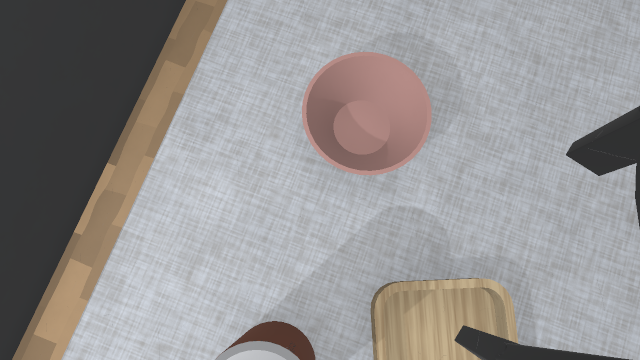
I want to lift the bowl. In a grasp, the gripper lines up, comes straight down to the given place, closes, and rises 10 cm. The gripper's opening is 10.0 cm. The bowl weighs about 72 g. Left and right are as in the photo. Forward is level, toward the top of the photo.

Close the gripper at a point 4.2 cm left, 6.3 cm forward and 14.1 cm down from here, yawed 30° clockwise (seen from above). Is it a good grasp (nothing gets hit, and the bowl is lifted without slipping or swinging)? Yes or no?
No
